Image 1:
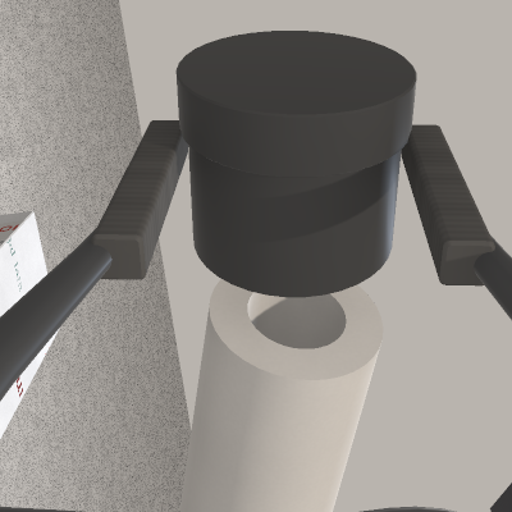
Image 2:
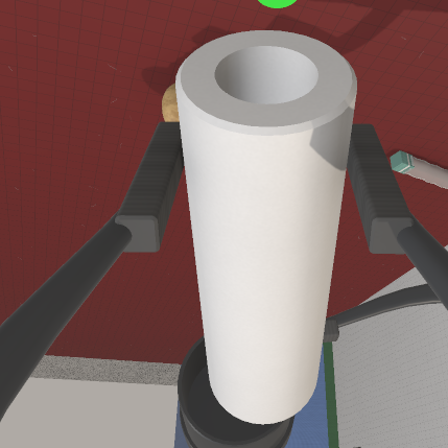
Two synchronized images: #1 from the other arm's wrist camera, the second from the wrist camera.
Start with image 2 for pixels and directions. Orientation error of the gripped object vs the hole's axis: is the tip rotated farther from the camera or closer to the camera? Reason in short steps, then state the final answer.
If it were straight, the gripped object would be seen about 19° from end-on
It's seen about 28° from end-on
Its back end leans 28 - 19 = 9° farther from the camera, so its tip points closer to the camera
So: closer
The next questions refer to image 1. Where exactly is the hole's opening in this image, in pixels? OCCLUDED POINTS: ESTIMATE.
(292, 234)
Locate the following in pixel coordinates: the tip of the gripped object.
(297, 312)
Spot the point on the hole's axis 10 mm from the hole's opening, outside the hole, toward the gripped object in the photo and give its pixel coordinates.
(292, 273)
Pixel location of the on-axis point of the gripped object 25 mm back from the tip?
(278, 400)
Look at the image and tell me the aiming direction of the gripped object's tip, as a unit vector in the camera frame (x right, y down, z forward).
[0.16, -0.89, -0.43]
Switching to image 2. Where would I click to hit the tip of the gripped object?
(263, 367)
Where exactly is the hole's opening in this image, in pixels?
(237, 380)
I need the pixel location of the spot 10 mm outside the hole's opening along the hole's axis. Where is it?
(236, 370)
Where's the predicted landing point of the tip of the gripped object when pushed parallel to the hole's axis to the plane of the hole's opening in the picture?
(262, 381)
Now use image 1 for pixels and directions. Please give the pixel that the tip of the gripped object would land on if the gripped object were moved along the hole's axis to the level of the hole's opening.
(298, 260)
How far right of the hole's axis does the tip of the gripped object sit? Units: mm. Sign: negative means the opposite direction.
+1.2
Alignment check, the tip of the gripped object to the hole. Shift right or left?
left
